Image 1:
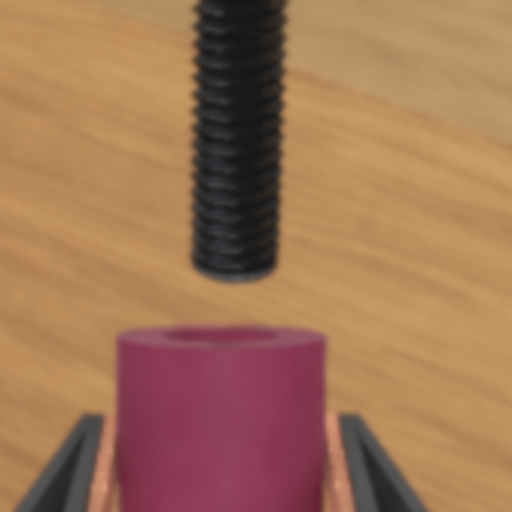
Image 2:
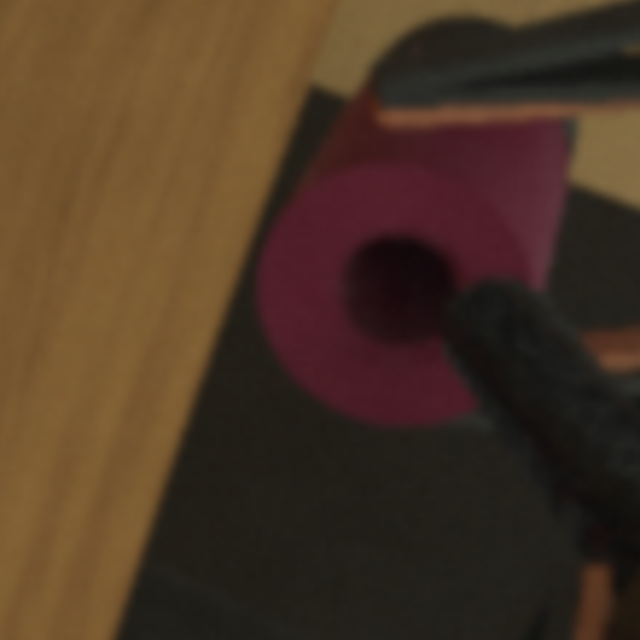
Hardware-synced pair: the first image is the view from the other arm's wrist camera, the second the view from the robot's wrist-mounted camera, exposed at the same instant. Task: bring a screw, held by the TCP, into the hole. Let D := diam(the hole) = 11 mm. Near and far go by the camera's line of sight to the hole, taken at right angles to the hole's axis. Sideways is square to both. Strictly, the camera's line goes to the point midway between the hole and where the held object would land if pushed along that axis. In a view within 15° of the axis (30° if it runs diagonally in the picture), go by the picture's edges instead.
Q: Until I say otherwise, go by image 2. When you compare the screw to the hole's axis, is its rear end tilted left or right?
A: Right
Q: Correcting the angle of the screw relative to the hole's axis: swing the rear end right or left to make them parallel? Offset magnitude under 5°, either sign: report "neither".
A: Left
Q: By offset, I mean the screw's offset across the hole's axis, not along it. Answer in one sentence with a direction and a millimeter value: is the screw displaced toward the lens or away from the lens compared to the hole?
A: It is displaced 4.5 mm toward the lens.
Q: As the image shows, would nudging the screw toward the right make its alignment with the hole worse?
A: Yes
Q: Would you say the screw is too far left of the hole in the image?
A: No
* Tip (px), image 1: (234, 265)
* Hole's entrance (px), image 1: (221, 335)
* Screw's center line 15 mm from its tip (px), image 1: (237, 134)
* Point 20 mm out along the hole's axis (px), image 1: (221, 166)
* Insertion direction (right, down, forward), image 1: [0.00, 1.00, 0.05]
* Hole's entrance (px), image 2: (395, 298)
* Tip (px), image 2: (494, 327)
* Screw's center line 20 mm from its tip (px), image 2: (568, 423)
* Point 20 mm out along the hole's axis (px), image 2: (357, 394)
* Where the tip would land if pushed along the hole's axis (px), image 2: (505, 287)
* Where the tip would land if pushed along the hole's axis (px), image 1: (234, 345)
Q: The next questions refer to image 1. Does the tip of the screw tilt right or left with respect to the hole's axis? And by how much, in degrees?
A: 1.0° left
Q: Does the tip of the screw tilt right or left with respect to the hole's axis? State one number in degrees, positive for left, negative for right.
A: 1.0
